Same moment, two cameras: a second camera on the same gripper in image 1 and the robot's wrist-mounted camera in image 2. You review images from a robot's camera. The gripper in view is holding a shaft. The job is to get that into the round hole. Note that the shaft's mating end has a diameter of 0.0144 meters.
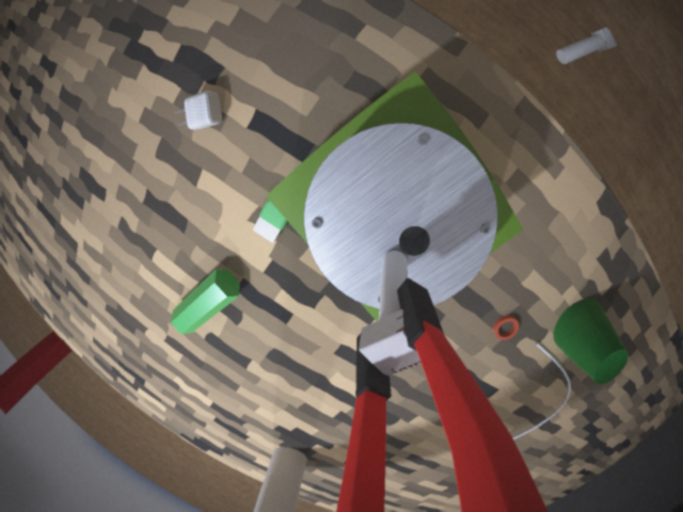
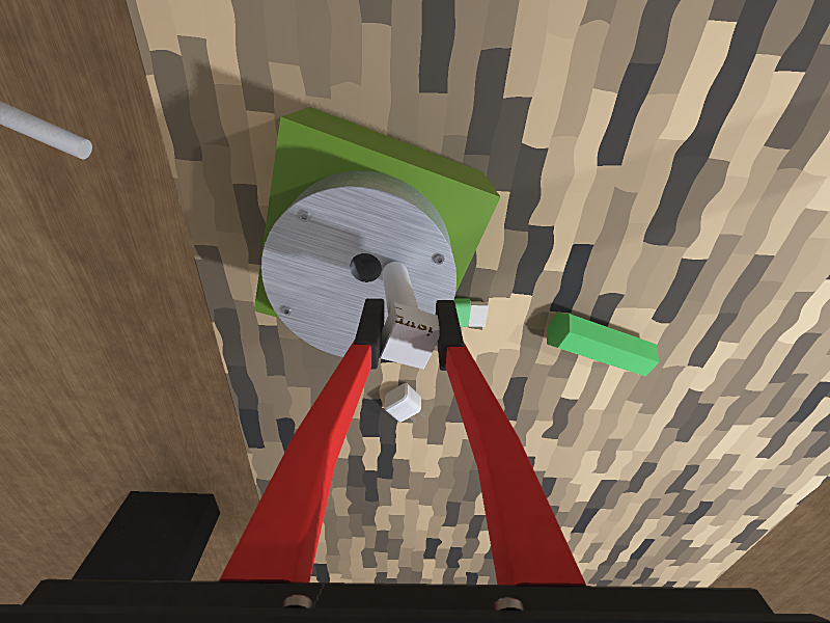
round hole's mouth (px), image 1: (414, 241)
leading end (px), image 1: (394, 261)
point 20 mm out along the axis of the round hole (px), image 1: (418, 253)
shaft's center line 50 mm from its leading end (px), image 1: (394, 318)
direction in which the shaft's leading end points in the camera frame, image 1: [0.14, -0.50, 0.85]
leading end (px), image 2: (394, 273)
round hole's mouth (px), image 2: (365, 268)
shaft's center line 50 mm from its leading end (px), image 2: (404, 317)
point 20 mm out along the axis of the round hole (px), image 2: (361, 284)
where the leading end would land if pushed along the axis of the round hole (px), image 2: (394, 272)
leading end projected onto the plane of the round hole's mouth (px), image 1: (394, 260)
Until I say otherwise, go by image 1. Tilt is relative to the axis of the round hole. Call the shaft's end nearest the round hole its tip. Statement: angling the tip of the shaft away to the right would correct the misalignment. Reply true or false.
false
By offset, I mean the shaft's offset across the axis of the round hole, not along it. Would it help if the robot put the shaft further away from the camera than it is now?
No
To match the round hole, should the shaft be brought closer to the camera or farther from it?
Closer
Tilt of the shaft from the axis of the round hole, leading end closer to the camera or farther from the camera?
closer
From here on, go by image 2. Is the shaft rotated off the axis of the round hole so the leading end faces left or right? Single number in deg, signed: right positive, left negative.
-6.7
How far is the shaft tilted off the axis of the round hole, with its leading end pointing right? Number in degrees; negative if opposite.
-6.7
